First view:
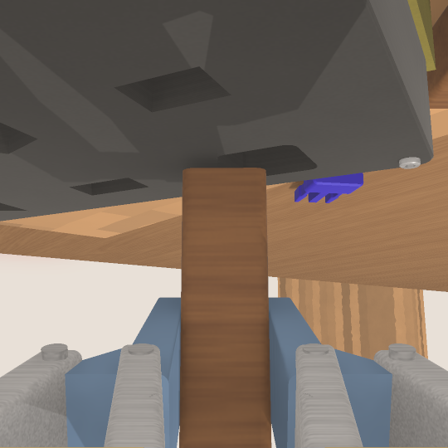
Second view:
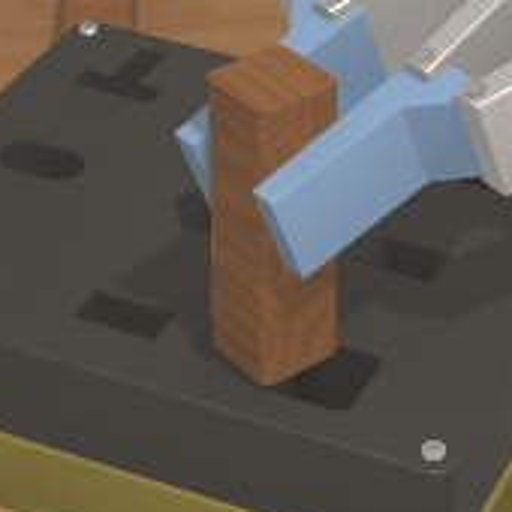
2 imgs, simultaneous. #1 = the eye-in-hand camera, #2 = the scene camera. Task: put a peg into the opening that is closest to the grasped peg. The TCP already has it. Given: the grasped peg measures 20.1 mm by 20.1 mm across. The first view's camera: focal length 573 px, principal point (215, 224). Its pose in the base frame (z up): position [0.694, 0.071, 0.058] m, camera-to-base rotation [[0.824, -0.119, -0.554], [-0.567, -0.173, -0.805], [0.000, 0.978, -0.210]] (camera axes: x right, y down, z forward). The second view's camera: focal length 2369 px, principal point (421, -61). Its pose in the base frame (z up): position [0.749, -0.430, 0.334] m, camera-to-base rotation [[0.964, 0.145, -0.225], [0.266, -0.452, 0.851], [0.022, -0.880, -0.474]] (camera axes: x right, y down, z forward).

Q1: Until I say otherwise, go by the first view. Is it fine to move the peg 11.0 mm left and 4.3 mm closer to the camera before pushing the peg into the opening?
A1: Not yet. That move goes the wrong way. Roll the peg 26.2 degrees counterclockwise, as seen from its rear end. Move the peg 11.0 mm right and 4.3 mm closer to the camera. Then slide it straight in.

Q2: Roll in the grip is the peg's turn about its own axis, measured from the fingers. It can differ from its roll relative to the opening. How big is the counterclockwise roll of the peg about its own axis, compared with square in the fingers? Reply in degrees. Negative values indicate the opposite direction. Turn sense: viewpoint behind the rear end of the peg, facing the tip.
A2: 0.8
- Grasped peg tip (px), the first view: (224, 180)
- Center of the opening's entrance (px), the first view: (268, 162)
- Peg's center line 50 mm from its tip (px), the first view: (225, 384)
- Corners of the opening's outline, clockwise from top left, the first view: (212, 156), (293, 143), (320, 168), (247, 178)
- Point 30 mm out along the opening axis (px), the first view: (270, 284)
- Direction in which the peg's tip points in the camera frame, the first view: [0.00, -0.98, 0.21]
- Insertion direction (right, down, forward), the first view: [0.00, -0.98, 0.21]
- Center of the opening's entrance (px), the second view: (323, 373)
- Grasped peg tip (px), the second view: (274, 346)
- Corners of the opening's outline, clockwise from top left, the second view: (301, 333), (386, 358), (346, 414), (259, 388)
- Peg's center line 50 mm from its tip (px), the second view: (272, 151)
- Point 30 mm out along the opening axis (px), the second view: (323, 258)
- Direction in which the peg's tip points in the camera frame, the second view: [-0.02, 0.88, 0.47]
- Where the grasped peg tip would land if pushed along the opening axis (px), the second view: (274, 357)
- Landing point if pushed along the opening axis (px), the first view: (224, 168)

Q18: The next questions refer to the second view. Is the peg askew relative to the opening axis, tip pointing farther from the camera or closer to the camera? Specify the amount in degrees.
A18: Farther, 0.1 degrees
